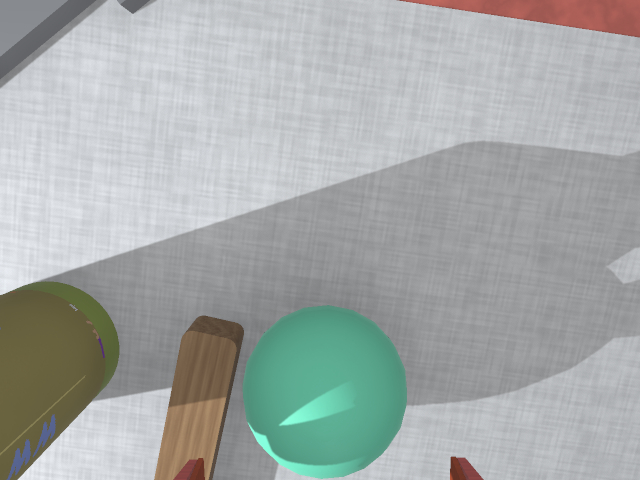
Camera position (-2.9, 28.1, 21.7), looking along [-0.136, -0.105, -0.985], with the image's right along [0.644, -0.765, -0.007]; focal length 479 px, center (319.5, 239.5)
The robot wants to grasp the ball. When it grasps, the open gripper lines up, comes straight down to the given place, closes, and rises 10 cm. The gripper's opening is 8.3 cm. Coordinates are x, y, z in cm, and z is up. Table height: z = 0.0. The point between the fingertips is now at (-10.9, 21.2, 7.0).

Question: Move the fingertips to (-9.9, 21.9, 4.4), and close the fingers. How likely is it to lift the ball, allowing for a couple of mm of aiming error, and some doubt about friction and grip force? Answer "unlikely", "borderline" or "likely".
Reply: borderline
